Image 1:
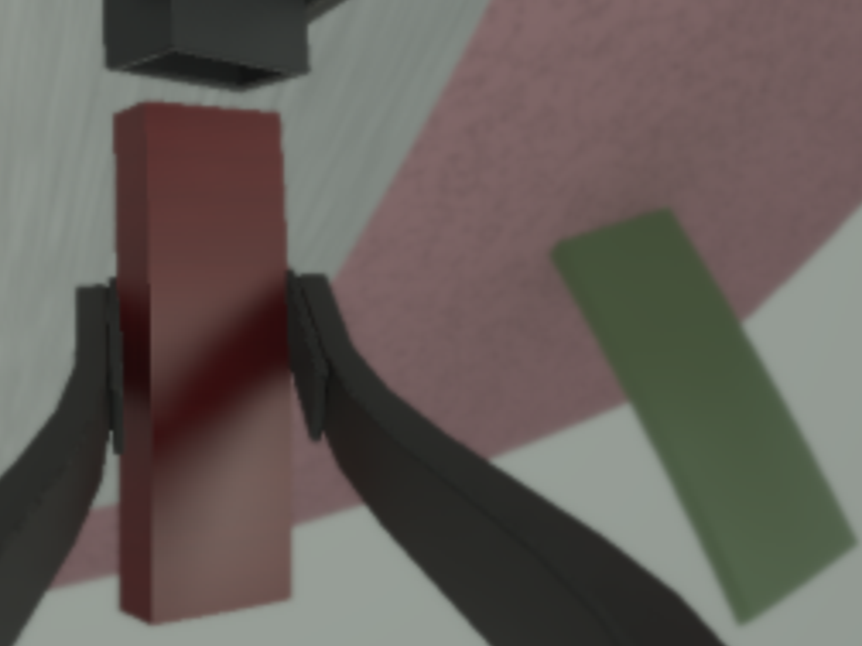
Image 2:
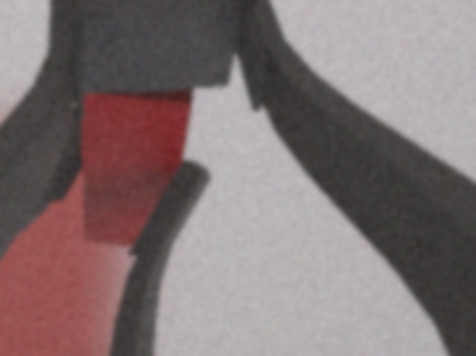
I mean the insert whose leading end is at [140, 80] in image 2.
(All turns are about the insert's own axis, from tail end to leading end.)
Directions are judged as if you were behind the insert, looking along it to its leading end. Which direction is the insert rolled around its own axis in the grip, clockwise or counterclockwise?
clockwise
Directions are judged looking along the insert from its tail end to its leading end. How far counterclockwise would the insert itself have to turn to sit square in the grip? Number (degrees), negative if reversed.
+26.8
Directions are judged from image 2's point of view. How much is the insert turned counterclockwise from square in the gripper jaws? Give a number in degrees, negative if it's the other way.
+26.8
